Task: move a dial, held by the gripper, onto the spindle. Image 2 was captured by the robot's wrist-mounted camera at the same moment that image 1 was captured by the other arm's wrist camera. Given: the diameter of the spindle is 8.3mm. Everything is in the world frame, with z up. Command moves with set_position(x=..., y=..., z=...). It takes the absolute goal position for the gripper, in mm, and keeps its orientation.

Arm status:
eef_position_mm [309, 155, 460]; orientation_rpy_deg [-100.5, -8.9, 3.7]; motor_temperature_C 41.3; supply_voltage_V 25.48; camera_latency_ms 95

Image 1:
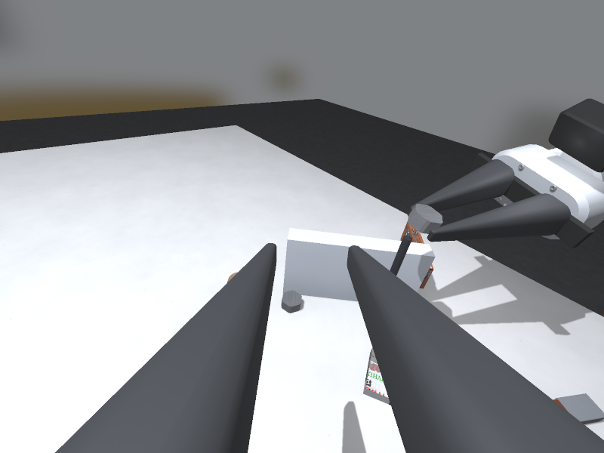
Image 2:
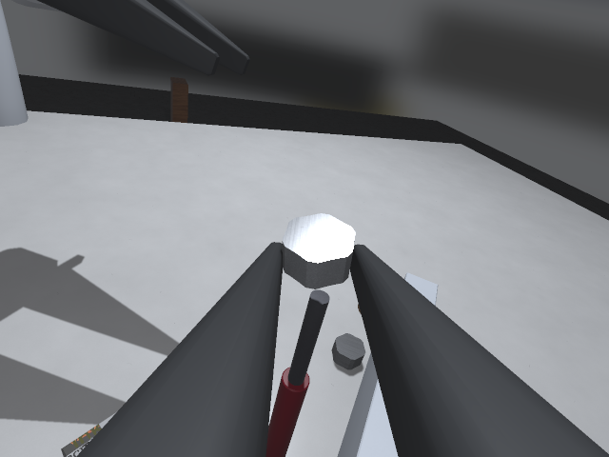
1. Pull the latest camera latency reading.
95 ms
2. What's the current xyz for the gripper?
[309, 155, 460]
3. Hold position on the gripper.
set_position(x=309, y=155, z=460)
